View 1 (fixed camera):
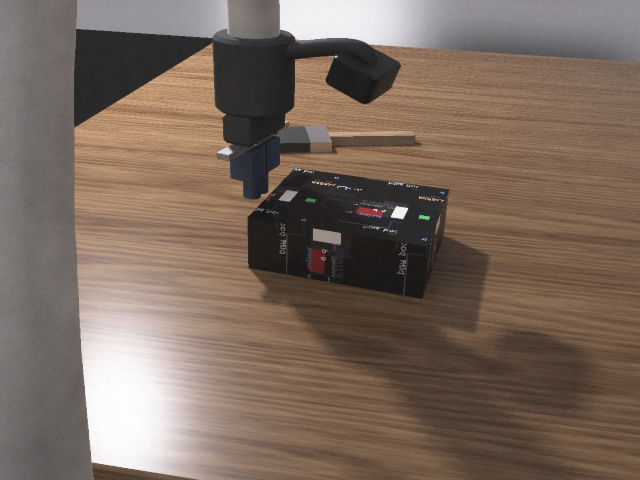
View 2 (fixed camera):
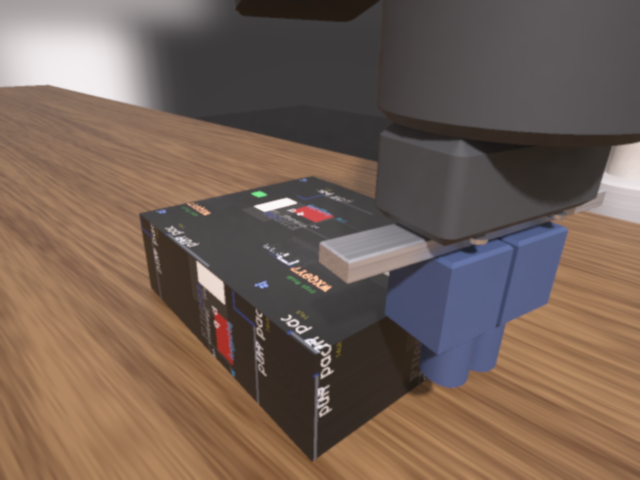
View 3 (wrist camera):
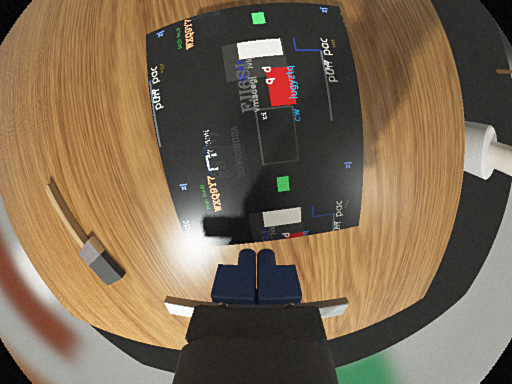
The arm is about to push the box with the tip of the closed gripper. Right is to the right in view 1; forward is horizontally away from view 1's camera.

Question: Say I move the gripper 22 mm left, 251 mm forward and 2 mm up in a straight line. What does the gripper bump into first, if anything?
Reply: Nothing
